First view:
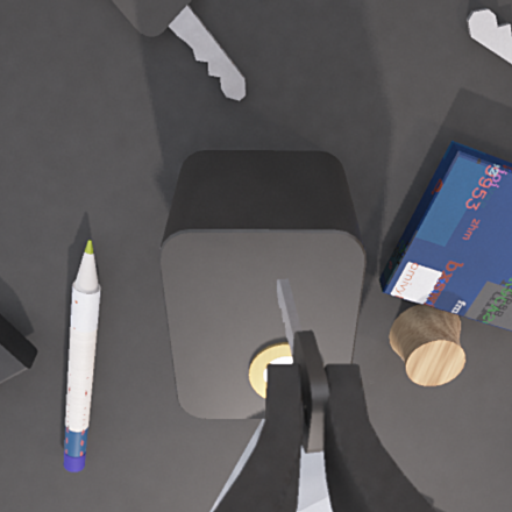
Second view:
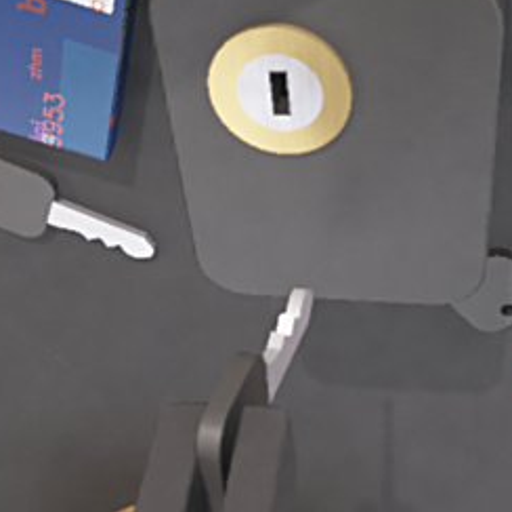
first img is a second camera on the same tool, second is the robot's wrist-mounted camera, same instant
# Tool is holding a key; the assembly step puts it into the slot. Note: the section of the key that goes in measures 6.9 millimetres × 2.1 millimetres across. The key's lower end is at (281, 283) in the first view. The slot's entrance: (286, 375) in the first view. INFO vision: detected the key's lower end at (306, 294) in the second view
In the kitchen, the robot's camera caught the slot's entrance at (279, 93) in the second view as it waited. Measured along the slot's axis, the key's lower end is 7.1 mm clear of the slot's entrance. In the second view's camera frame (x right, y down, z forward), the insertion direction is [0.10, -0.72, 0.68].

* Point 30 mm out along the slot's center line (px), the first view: (290, 453)
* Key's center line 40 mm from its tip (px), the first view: (313, 412)
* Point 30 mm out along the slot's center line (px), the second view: (241, 222)
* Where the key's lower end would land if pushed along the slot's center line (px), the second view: (312, 266)
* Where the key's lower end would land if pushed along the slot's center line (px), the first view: (280, 267)
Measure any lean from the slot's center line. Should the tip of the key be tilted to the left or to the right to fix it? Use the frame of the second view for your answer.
The tip should be tilted to the left.
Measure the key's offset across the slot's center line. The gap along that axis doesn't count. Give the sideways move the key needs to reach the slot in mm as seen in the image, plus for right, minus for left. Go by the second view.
-12 mm
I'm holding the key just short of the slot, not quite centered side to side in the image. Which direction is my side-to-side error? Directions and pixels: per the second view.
Rightward.
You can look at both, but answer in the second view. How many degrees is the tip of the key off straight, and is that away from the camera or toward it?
4°, away from the camera
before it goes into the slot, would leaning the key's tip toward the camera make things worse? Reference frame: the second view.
no
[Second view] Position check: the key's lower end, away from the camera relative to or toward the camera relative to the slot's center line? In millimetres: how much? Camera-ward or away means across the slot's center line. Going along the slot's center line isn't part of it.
Away, 32 mm
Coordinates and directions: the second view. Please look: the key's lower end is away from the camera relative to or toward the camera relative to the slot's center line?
Away
